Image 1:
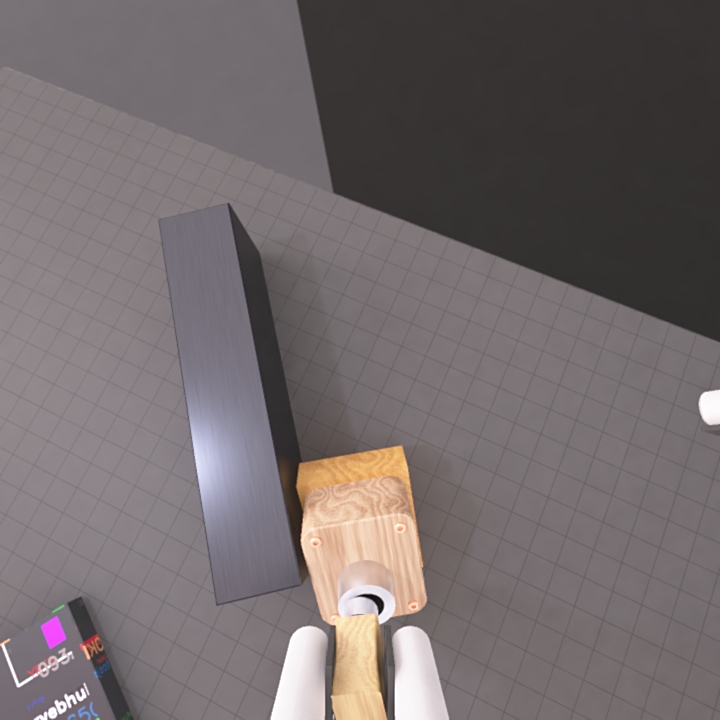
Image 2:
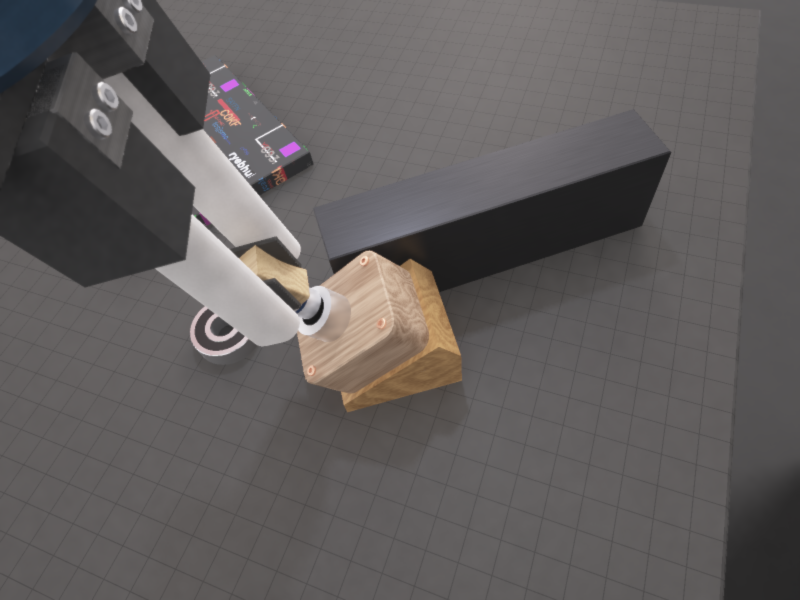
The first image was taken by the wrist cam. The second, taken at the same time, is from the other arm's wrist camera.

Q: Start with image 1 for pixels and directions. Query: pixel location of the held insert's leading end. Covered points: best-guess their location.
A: (360, 608)

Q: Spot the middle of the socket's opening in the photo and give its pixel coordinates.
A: (366, 606)

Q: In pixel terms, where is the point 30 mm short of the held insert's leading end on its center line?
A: (360, 701)

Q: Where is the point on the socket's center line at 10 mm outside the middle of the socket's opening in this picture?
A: (368, 632)

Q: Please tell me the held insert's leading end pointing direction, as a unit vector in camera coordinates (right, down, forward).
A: [0.00, -0.39, 0.92]

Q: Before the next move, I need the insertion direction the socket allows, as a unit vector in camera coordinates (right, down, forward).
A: [-0.05, -0.36, 0.93]

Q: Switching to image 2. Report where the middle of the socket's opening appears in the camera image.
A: (312, 310)

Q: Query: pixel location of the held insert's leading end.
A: (311, 305)

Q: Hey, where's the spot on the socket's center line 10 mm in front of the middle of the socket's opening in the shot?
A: (293, 302)

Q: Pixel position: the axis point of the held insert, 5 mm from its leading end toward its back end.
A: (301, 300)

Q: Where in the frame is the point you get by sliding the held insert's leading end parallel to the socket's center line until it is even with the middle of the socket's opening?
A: (312, 305)

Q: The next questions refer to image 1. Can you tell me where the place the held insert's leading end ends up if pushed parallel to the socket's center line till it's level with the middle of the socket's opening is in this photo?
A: (360, 607)

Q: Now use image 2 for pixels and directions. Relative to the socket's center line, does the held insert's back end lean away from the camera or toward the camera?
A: Away

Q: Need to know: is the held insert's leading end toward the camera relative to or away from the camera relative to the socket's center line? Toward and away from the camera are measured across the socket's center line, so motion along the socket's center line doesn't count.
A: Away

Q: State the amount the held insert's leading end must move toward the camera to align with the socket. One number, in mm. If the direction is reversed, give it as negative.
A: 2

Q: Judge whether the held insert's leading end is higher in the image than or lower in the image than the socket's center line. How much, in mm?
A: Higher, 2 mm

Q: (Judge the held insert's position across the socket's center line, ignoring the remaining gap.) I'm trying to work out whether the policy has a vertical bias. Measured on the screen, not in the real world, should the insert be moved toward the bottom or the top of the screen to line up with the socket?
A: Bottom
